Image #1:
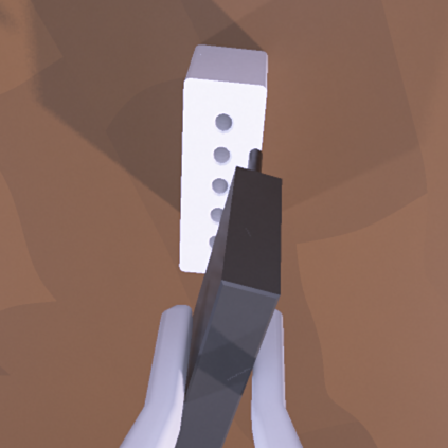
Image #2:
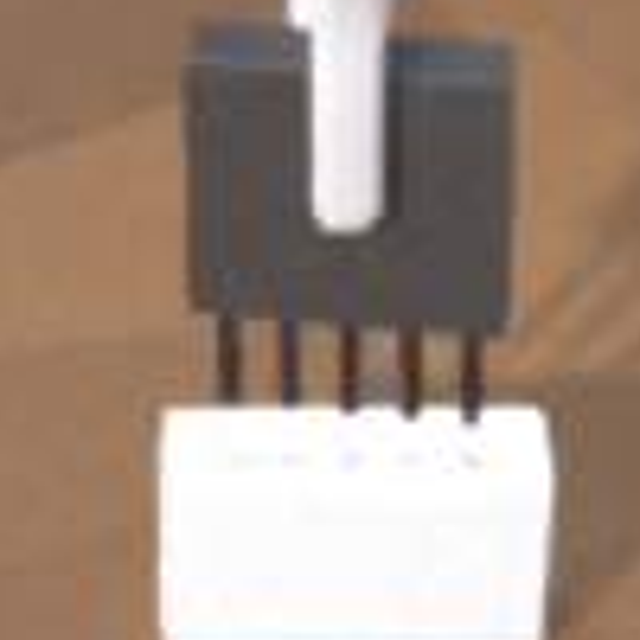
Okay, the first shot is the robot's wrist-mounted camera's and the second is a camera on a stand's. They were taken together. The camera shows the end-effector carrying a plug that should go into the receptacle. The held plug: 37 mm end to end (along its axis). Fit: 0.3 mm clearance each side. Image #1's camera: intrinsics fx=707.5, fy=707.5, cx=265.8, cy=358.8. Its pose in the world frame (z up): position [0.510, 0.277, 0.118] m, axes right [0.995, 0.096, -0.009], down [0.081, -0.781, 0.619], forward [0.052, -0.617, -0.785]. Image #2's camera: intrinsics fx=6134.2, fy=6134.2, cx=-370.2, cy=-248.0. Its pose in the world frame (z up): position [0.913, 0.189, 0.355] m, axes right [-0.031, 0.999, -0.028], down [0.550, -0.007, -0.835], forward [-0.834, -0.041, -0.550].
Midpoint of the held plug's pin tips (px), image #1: (237, 216)
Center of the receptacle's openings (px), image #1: (219, 186)
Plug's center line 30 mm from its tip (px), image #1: (223, 341)
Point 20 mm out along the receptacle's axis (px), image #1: (210, 249)
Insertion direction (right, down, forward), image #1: [0.01, -0.62, 0.79]
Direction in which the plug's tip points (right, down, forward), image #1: [0.02, -0.65, 0.76]
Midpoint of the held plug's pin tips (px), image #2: (350, 411)
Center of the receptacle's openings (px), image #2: (356, 455)
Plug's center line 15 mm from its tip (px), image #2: (349, 270)
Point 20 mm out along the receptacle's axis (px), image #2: (365, 271)
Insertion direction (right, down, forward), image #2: [0.03, 0.83, 0.55]
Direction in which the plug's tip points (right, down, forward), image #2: [0.07, 0.84, 0.54]
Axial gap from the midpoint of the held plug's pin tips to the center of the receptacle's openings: 7.5 mm
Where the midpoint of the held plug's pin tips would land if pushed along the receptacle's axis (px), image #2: (346, 479)
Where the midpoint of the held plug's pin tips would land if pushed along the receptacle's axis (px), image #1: (239, 194)

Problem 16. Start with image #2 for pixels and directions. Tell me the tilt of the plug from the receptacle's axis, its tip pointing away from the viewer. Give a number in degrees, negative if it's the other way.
-0.4

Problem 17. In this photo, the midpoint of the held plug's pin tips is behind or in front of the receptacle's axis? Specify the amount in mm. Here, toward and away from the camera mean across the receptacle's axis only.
In front, 3.2 mm

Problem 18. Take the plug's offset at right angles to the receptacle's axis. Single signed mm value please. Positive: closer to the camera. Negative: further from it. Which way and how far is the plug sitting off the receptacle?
3.2

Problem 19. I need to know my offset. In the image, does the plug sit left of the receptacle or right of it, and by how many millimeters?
Left of it, 0.7 mm

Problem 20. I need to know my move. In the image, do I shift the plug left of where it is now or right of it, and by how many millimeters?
Right of it, 0.7 mm

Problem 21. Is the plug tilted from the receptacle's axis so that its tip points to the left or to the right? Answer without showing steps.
Right

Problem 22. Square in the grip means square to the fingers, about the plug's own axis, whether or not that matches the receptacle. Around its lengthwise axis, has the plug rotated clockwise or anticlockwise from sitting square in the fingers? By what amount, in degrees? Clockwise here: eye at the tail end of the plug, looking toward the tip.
Clockwise, 16.6°

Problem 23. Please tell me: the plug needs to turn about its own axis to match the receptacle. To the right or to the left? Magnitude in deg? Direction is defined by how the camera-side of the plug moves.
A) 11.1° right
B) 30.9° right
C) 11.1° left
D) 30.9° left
A

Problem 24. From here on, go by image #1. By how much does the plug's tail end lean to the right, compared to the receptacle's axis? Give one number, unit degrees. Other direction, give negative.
-0.5
